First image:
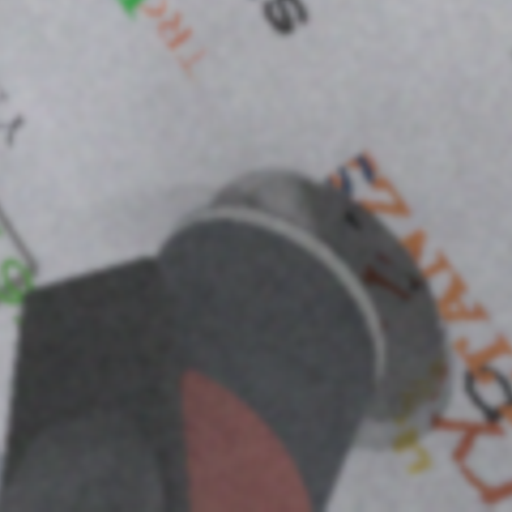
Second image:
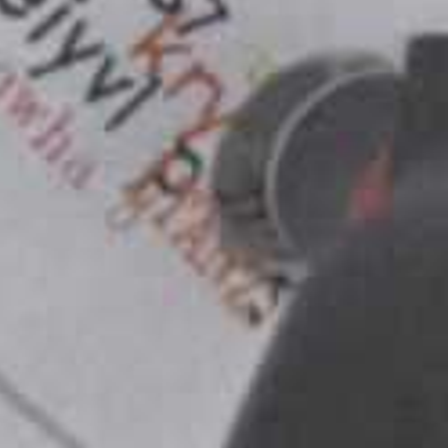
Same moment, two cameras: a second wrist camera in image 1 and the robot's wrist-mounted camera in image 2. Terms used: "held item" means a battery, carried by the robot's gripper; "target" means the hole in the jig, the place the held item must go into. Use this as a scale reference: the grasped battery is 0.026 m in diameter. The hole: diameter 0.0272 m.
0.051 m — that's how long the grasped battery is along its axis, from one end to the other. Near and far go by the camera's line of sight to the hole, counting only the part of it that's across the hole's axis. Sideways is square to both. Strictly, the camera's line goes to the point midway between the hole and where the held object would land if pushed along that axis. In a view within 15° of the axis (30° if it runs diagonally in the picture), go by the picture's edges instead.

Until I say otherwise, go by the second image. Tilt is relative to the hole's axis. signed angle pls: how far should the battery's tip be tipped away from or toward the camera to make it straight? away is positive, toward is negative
-12°
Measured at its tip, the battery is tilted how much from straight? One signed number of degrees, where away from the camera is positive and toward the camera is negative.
+12°
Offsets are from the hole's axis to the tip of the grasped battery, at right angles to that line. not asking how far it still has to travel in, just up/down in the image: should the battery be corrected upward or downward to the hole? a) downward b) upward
a
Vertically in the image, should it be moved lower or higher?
Lower
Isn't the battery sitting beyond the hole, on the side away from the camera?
Yes
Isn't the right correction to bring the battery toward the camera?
Yes
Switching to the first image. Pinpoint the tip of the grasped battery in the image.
(269, 309)
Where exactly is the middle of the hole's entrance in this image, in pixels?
(320, 308)
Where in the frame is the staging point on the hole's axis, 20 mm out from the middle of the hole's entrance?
(216, 424)
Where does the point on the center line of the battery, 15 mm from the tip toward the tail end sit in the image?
(215, 413)
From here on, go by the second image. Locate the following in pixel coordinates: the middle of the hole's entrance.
(320, 169)
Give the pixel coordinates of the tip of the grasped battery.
(364, 170)
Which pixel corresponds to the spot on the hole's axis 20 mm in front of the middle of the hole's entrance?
(414, 232)
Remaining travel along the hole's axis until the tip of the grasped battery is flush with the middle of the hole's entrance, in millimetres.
2.5 mm
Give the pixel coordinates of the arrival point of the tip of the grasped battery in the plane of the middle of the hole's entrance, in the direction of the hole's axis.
(353, 163)
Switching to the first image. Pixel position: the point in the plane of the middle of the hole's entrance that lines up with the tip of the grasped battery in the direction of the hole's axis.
(281, 296)
